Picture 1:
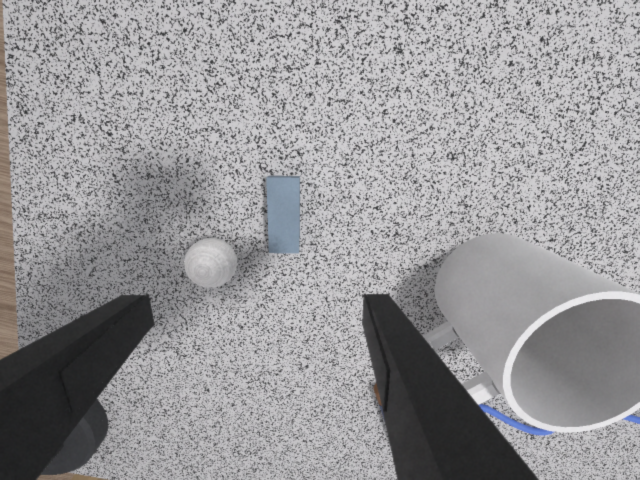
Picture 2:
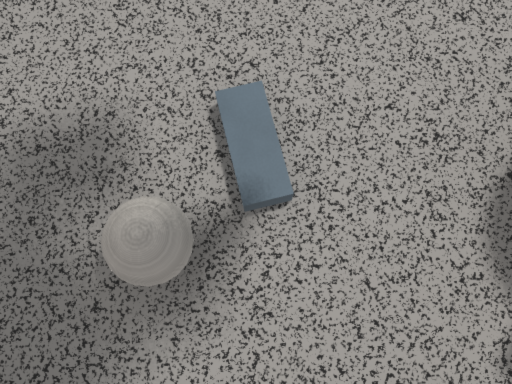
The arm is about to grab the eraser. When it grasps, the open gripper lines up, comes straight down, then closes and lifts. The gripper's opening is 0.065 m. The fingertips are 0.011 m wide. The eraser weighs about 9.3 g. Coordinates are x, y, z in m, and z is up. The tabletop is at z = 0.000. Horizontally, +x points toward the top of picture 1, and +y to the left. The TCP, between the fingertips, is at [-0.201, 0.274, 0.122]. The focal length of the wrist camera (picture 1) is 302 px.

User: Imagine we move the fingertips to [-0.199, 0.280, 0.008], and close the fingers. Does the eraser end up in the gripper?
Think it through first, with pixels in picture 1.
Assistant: Open fingertips: [232, 216] and [329, 216]
Their height above the table: 0.008 m
Way in: clear.
The fingers overlap it by 0.003 m from their tips.
Width at the pads: 0.019 m
Once gripped, the pads press on it head-on.
Weight: about 9.3 g
Center of mass: [284, 215], 0.000 m horizontally from the middle of where it's gripped
The pads can hold that.
Answer: Yes

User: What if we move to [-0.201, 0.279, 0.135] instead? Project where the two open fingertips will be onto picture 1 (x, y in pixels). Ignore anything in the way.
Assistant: [108, 334] and [349, 333]

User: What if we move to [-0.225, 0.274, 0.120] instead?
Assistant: [168, 366] and [358, 365]

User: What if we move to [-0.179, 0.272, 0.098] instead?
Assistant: [182, 220] and [361, 220]

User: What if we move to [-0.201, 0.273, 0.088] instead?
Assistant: [196, 266] and [351, 265]

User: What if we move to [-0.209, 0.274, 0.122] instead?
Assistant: [156, 329] and [361, 329]

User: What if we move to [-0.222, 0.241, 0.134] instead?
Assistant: [253, 391] and [474, 390]
